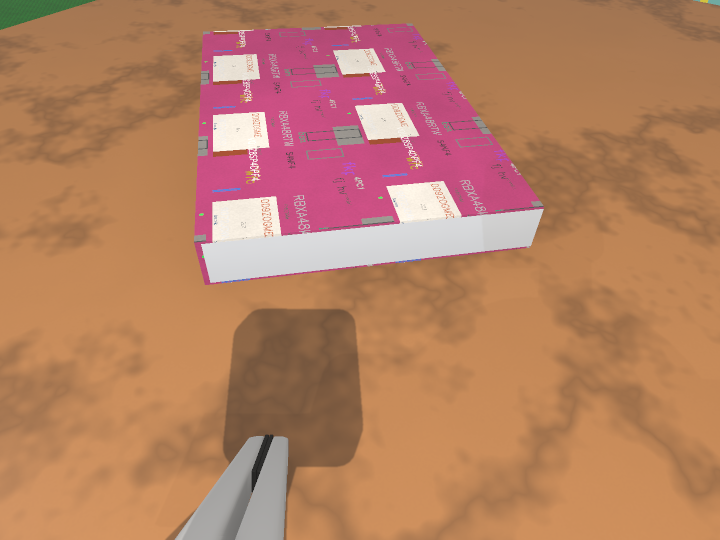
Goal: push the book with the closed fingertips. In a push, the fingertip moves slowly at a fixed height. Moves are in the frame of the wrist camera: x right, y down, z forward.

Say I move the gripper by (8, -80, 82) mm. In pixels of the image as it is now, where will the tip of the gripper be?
(321, 186)

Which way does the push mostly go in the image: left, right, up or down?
up

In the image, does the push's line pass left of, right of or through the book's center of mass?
Through it

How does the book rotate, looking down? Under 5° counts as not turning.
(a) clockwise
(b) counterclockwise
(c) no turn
c

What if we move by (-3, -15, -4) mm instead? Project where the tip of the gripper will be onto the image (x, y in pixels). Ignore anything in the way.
(252, 388)
